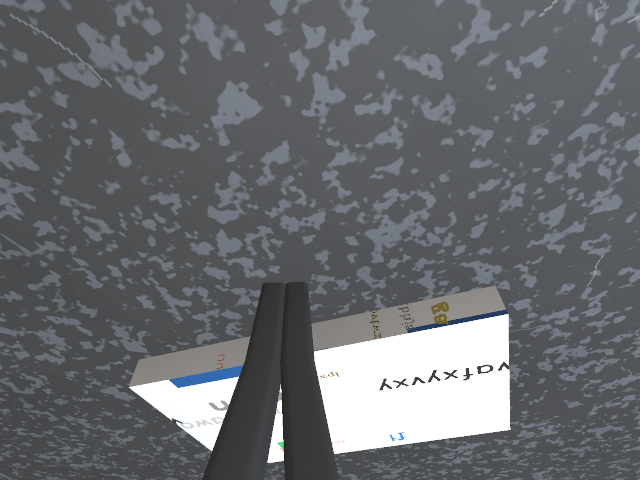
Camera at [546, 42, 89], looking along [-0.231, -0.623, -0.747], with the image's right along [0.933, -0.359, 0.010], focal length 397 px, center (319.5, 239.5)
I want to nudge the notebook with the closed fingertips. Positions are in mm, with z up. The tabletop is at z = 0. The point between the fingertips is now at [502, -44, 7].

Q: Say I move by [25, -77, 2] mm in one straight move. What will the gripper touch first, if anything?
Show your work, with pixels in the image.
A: Path of the gripper's tip: [286, 295] to [417, 397]
Height above the table: 7 mm to 9 mm
After 19 mm, a finger hits the notebook at [348, 376].
Answer: The notebook
